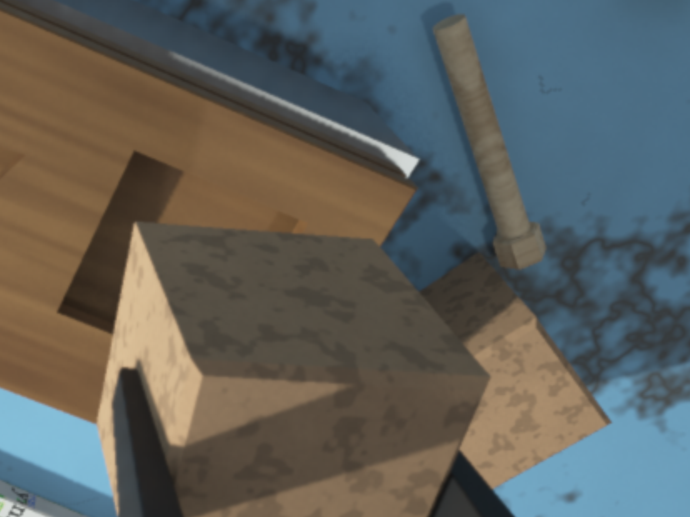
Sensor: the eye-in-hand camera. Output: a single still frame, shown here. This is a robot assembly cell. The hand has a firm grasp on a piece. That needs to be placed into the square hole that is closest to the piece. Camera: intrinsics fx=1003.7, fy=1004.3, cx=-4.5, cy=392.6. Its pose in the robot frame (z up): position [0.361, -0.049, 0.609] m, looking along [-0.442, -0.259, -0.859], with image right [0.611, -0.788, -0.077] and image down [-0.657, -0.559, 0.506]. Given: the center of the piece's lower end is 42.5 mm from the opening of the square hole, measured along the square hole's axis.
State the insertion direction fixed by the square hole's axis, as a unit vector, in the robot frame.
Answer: [0.00, 0.00, -1.00]
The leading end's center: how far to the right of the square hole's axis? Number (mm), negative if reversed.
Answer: 5.0
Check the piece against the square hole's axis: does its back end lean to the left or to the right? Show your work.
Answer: Leading end at (225, 332)
30 mm back along its center line: (288, 462)
If it were straight, that would be at (256, 451)
The difference has a component of 28.7 px to the right
At about 8.96 px/mm, that's 28.7 / 8.96 = 3.2 mm
Its back end leans asin(3.2 / 30) = 6° that way, so its leading end points to the left
So: right
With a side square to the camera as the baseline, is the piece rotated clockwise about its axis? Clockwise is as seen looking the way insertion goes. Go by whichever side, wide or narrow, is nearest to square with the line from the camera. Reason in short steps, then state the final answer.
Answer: Across its leading end, its midline runs from (121, 325) to (327, 338)
Square to the camera, that would run from (129, 377) to (326, 284)
So it's rolled about 34° clockwise
So: yes
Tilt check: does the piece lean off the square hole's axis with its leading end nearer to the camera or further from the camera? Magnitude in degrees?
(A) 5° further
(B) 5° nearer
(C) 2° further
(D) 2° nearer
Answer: B
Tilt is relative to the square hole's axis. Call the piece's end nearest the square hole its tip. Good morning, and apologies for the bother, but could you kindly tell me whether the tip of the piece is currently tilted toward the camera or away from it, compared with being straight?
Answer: Toward
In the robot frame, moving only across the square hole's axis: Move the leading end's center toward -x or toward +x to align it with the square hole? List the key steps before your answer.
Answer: Move to the right ≈ -5.0 mm, along [0.82, -0.57, 0.00]
Move further from the camera ≈ 7.9 mm, along [-0.57, -0.82, 0.00]
x: -5.0 × 0.82 + 7.9 × -0.57 = -8.6 mm
So: -x
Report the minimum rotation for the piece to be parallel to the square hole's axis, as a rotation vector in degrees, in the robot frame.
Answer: [-8, -2, 0]
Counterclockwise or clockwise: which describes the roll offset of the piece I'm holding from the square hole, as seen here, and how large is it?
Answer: Counterclockwise, 16°.
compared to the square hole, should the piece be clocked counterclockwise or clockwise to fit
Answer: clockwise
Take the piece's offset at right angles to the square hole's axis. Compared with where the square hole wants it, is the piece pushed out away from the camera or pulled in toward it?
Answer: Pulled in
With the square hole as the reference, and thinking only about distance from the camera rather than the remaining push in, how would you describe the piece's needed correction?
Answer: Further from the camera
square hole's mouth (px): (178, 269)
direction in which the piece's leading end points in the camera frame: [-0.05, -0.55, 0.83]
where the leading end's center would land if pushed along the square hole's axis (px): (196, 222)
